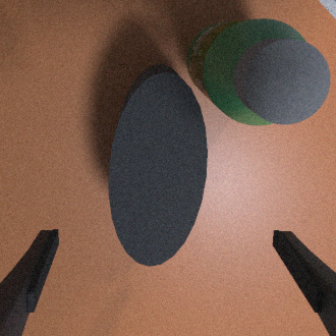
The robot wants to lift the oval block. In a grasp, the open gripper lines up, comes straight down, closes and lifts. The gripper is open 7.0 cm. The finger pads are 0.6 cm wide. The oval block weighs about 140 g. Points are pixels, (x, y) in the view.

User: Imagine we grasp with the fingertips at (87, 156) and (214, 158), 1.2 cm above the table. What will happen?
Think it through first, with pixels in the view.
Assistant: Way in: clear.
The fingers overlap it by 3.3 cm from their tips.
Width at the pads: 4.5 cm
Once gripped, the pads press on it head-on.
Weight: about 140 g
Center of mass: (155, 158), 0.3 cm horizontally from the middle of where it's gripped
The pads can hold that.
Answer: It's held firmly, and lifts cleanly.
